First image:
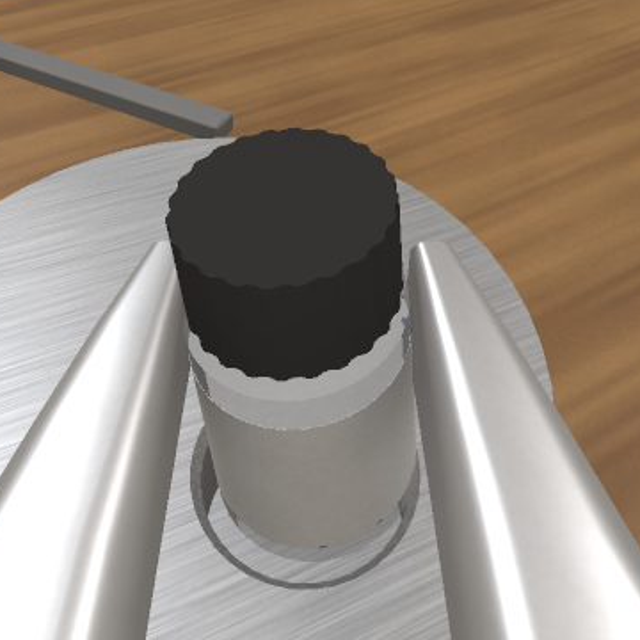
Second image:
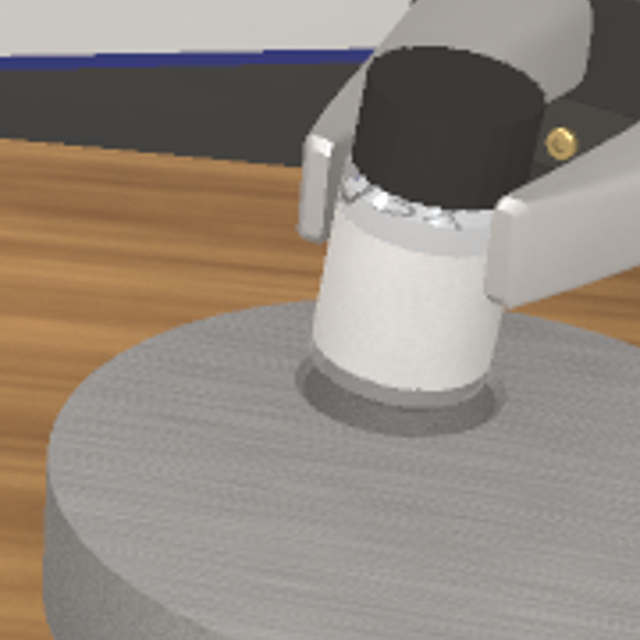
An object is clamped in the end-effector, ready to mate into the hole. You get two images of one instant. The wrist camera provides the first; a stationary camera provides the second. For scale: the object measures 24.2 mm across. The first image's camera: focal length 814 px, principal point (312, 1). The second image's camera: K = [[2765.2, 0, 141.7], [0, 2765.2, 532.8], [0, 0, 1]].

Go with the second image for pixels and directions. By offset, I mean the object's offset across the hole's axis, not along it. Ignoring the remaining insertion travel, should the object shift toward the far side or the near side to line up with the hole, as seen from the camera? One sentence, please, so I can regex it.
It should shift toward the near side.

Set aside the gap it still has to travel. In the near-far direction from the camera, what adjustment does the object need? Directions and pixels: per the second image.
Move it nearer the camera.

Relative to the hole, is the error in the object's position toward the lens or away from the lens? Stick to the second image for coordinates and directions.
Away from the lens

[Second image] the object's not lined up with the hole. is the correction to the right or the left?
to the right

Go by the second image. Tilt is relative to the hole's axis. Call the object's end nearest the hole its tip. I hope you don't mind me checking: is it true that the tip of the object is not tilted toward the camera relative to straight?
Yes

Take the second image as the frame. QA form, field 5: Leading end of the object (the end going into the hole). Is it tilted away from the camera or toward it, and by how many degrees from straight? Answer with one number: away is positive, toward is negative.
2°

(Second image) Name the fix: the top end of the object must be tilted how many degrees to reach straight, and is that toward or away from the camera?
2 degrees away from the camera

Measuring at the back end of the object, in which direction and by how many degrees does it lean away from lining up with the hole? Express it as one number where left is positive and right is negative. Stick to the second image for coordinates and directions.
-5°
